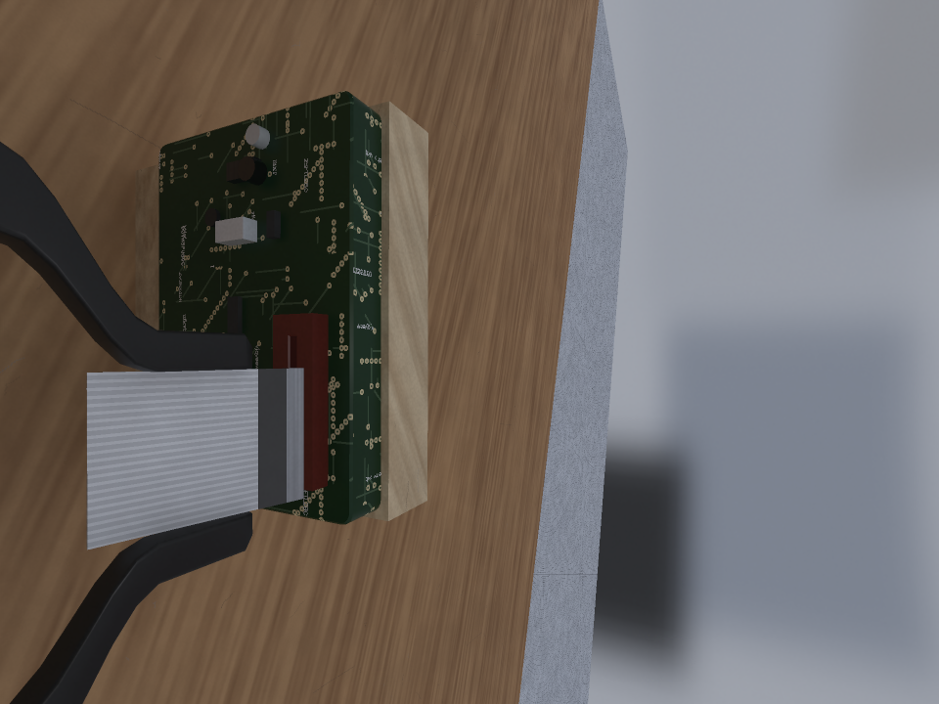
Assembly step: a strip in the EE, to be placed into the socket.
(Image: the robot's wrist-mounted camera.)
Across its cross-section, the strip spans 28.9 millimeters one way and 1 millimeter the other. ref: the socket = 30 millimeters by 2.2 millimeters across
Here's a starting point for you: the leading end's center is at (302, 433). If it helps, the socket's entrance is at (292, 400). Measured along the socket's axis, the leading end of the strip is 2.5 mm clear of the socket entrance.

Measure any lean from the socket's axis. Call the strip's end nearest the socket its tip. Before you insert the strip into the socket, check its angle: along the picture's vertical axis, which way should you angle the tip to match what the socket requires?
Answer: Up
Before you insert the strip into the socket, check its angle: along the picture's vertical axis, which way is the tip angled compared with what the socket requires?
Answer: Down
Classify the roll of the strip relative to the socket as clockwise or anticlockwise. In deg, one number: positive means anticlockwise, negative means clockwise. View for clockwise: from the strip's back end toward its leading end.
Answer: 0
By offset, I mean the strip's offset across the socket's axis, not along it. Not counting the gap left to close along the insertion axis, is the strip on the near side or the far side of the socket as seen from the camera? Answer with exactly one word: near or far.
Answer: near
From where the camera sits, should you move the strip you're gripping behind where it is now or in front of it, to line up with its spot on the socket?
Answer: Behind
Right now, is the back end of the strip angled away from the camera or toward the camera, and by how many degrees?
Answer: Away from the camera, 16 degrees
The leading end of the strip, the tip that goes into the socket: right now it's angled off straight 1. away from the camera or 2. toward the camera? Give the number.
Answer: 2
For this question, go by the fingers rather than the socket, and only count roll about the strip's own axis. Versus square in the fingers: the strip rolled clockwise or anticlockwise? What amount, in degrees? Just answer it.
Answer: 0 deg
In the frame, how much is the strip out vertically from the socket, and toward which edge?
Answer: 8 mm, toward the bottom edge
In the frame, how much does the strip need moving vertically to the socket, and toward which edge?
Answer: 8 mm, toward the top edge
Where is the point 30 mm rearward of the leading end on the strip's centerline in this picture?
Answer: (143, 453)
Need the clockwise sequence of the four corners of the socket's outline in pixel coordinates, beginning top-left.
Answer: (288, 336), (295, 336), (295, 466), (288, 465)
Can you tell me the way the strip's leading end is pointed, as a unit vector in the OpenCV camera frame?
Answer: [0.67, 0.00, 0.74]
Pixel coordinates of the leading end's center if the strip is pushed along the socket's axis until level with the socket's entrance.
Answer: (311, 431)
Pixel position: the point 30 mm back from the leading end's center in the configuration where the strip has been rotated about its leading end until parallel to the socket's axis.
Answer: (167, 459)
